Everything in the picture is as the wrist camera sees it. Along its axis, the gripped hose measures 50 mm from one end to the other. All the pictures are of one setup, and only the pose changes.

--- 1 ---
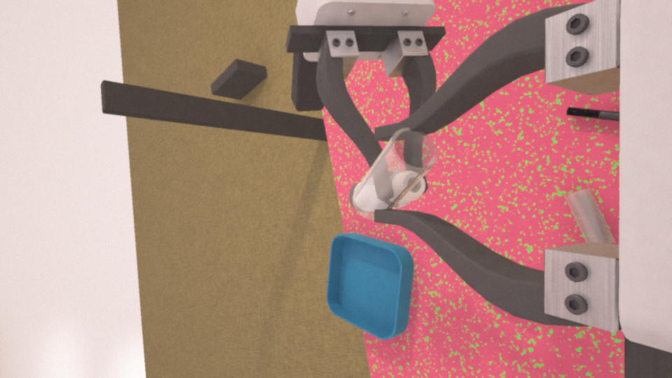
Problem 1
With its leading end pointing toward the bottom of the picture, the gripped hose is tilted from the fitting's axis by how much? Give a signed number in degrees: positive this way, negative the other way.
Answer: +20

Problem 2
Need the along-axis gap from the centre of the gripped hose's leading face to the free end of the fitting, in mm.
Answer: 3.6 mm

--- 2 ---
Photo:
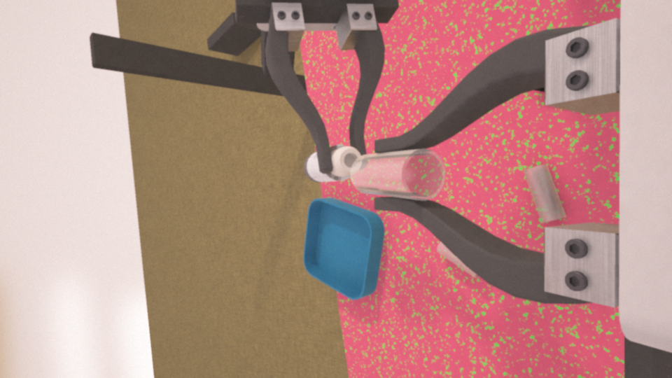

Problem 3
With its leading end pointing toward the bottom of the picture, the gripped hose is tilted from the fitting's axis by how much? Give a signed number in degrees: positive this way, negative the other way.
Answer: -3

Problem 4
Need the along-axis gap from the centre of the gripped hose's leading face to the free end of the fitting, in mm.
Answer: 21.0 mm

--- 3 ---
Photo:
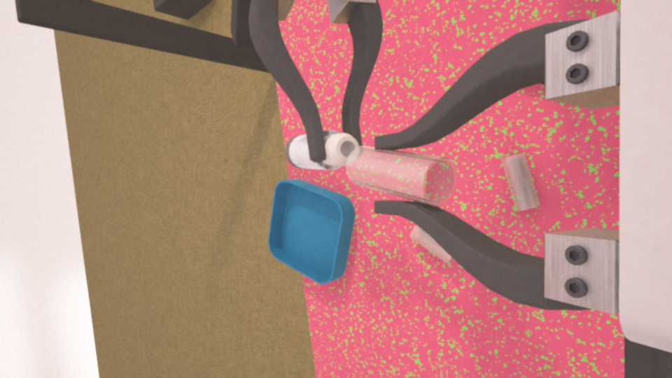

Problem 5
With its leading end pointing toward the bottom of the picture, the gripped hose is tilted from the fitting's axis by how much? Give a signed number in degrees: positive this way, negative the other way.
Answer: -7

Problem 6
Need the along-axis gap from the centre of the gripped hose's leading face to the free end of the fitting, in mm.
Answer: 4.8 mm

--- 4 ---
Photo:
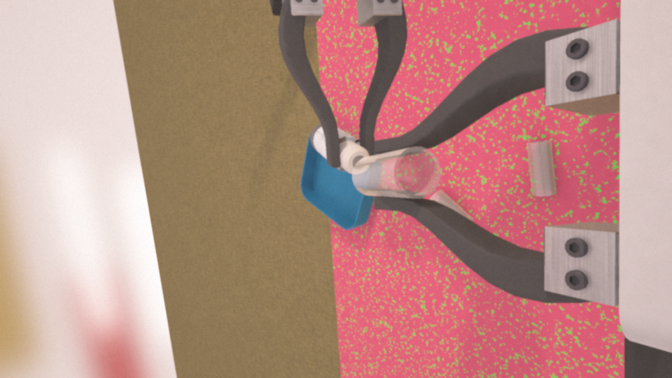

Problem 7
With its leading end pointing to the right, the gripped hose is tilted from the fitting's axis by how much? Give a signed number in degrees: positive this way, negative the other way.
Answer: -1

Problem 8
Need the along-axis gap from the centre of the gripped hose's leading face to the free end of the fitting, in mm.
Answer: 24.4 mm

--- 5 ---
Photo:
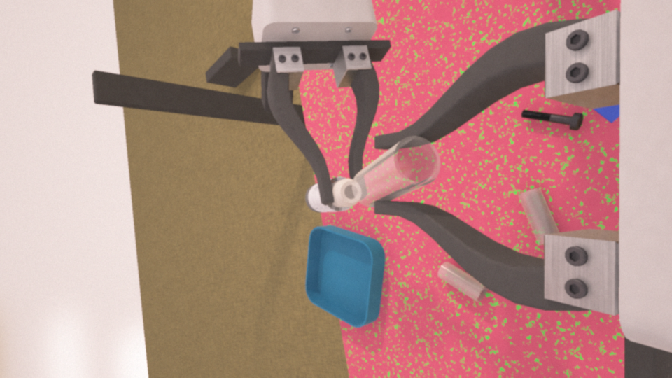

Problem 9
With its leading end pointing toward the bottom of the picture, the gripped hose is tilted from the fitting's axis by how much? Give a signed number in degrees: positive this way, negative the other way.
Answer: +8

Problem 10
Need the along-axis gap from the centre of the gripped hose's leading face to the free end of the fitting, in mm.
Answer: 31.0 mm

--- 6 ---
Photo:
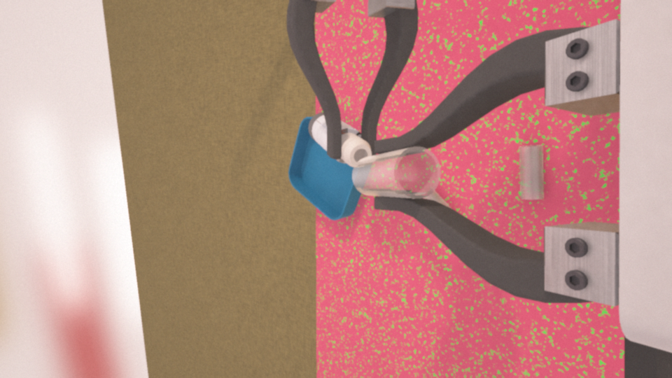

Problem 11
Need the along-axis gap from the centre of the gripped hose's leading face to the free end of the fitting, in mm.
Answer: 23.4 mm

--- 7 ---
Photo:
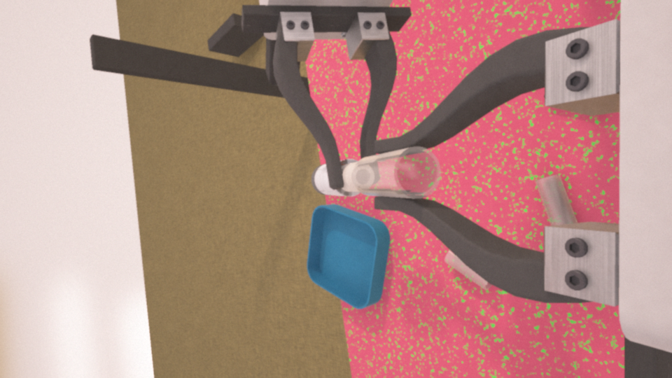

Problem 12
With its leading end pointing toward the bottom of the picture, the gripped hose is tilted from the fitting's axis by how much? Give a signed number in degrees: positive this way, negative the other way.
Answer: 0

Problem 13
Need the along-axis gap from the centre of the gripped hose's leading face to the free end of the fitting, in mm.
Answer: 10.7 mm
